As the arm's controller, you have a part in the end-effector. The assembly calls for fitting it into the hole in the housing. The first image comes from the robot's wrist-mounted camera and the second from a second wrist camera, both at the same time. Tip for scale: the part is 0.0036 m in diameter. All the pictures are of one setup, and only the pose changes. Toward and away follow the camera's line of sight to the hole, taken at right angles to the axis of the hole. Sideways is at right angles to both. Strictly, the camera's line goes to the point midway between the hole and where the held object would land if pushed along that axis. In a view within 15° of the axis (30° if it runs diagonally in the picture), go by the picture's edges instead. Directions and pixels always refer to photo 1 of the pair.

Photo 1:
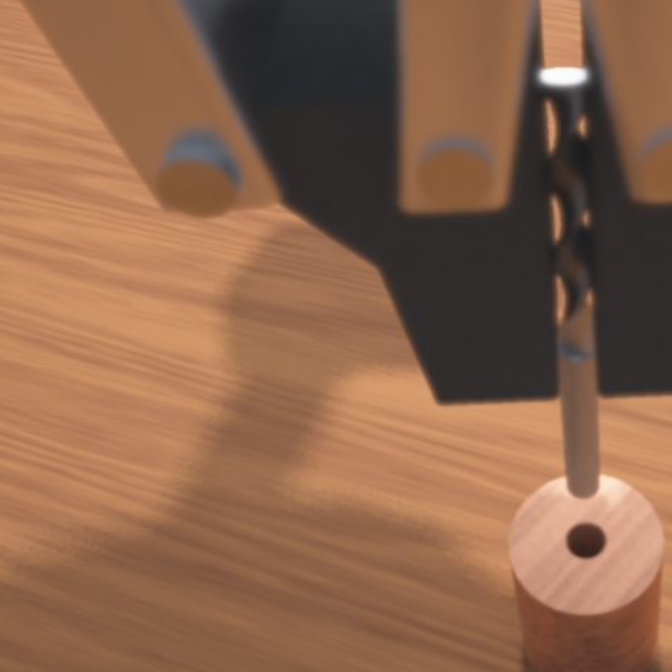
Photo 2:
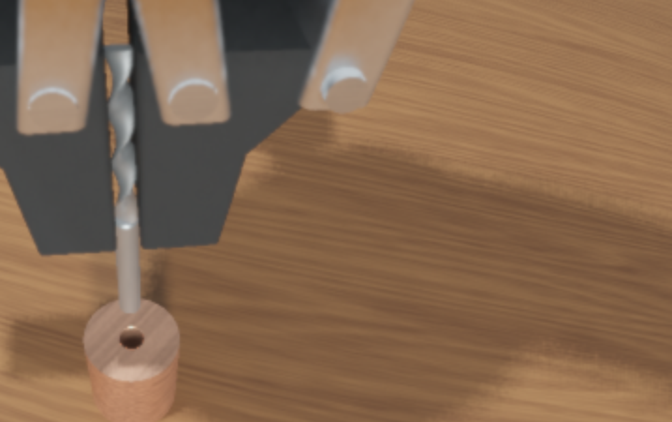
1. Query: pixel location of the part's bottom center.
(583, 486)
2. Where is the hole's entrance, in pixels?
(585, 540)
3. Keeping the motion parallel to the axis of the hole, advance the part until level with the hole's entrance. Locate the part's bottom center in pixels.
(585, 540)
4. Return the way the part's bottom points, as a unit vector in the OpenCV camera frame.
[0.04, 0.70, 0.71]
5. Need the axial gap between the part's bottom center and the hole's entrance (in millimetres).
11.3 mm

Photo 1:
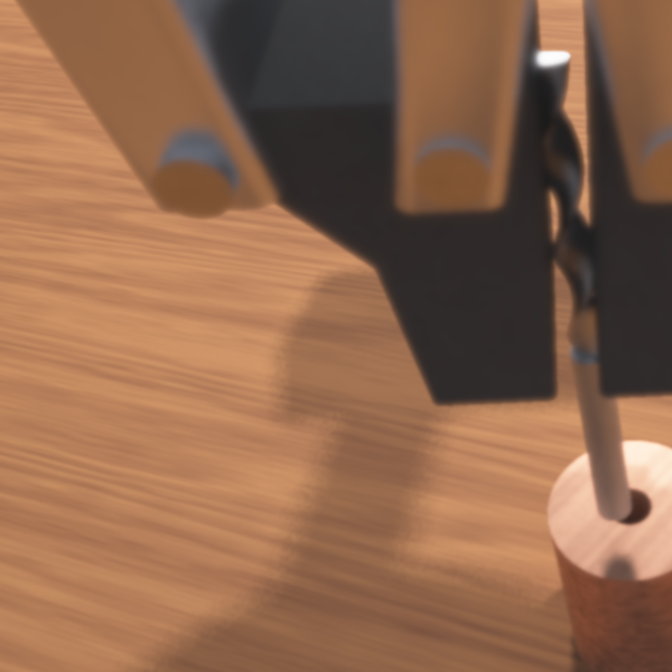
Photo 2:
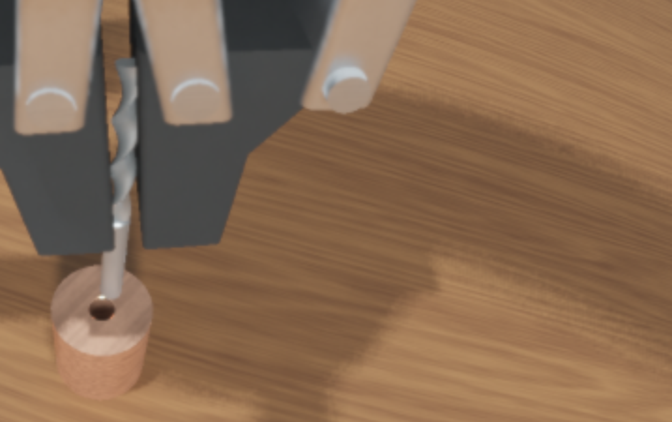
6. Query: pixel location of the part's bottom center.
(614, 508)
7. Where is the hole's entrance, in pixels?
(629, 506)
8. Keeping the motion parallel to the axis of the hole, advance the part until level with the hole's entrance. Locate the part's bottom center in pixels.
(616, 523)
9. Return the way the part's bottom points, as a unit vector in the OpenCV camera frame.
[0.13, 0.77, 0.62]
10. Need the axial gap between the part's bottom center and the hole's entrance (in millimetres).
2.6 mm

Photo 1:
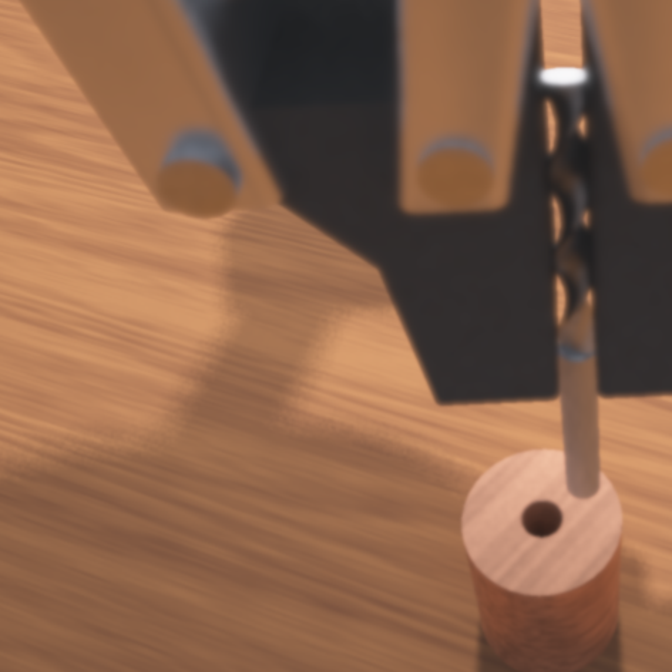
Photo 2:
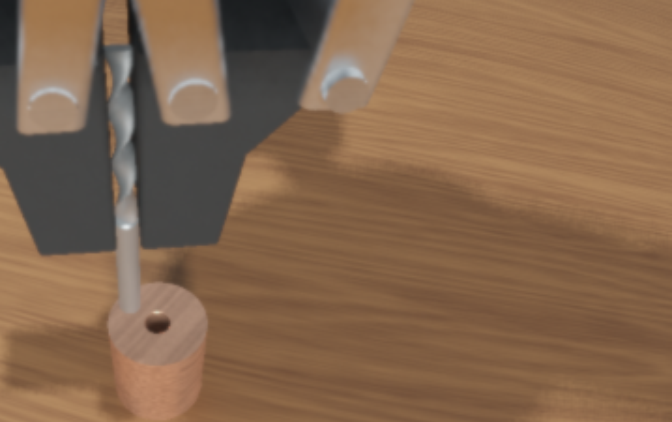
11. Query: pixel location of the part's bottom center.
(583, 486)
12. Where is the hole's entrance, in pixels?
(541, 518)
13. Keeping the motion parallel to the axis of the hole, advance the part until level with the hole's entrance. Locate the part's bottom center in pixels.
(583, 515)
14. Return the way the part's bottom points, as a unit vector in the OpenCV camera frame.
[0.04, 0.70, 0.71]
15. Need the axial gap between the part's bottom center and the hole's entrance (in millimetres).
6.3 mm

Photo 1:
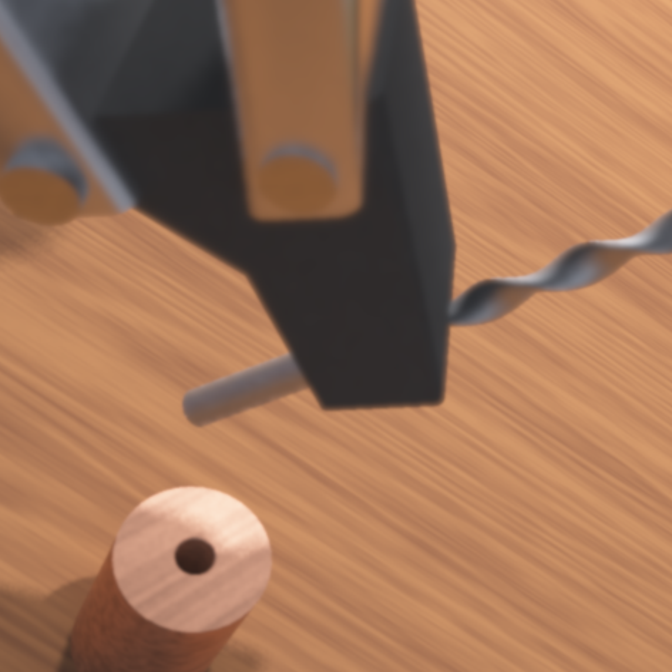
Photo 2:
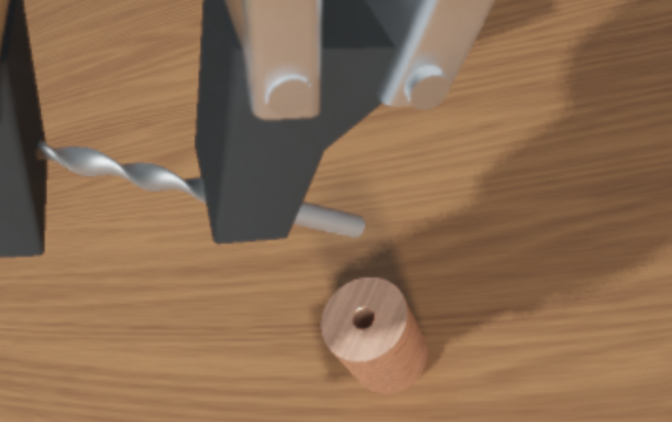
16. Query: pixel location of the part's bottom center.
(193, 409)
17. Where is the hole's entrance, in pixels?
(195, 556)
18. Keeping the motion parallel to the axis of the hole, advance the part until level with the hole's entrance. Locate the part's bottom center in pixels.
(123, 546)
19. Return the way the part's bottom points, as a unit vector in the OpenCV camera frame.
[-0.90, 0.33, 0.29]
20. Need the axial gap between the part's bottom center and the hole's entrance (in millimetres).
28.5 mm

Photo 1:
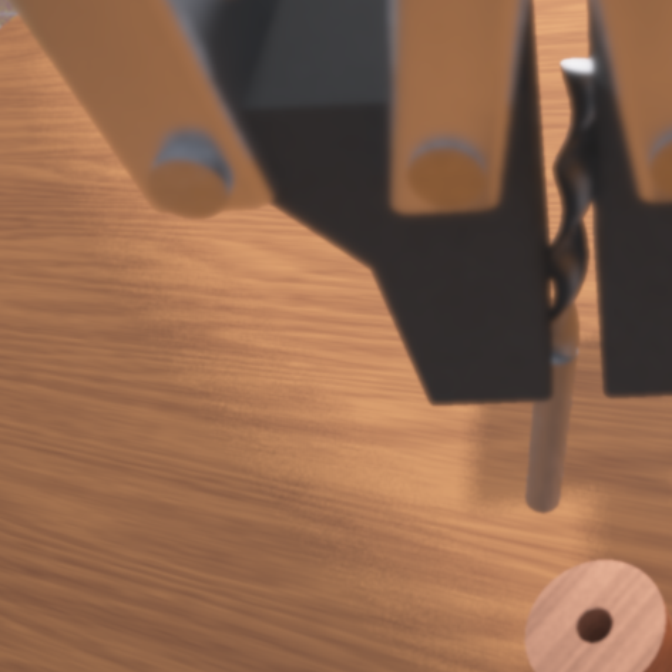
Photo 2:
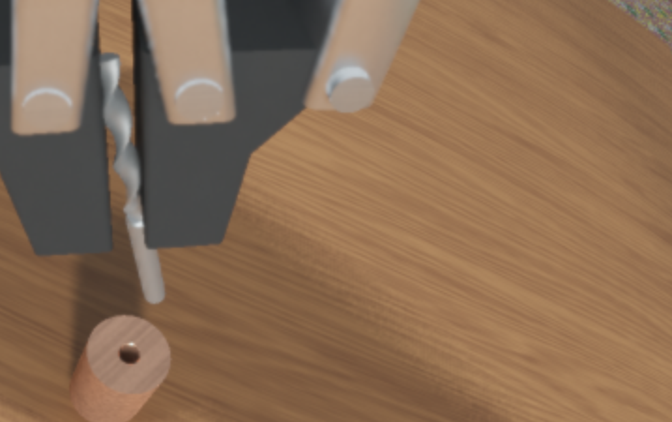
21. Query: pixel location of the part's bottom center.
(542, 500)
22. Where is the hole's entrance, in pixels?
(594, 625)
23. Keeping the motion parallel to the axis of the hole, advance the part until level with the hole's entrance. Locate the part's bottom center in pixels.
(607, 623)
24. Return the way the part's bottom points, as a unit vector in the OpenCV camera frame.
[-0.08, 0.74, 0.66]
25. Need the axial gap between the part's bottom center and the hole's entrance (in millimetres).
25.4 mm

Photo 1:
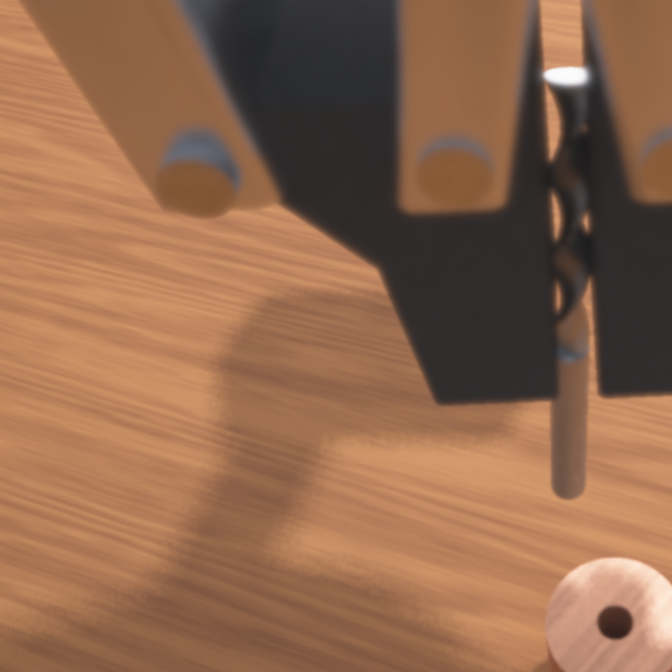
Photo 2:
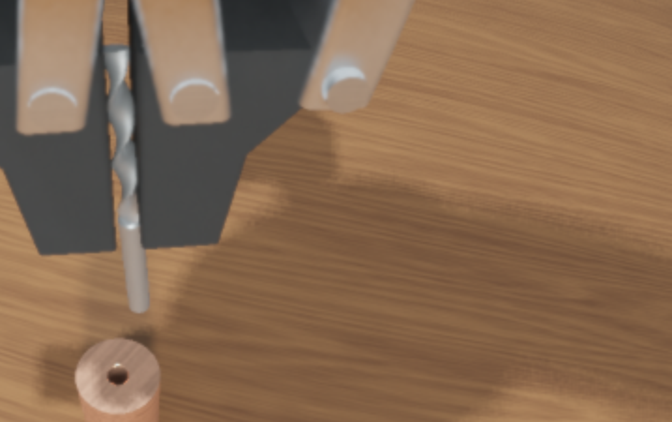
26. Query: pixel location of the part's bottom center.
(568, 486)
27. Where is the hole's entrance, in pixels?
(615, 622)
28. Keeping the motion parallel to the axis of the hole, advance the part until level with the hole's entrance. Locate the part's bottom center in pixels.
(576, 613)
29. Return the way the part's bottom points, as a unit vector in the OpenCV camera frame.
[0.00, 0.71, 0.71]
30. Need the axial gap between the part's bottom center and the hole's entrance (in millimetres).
29.4 mm
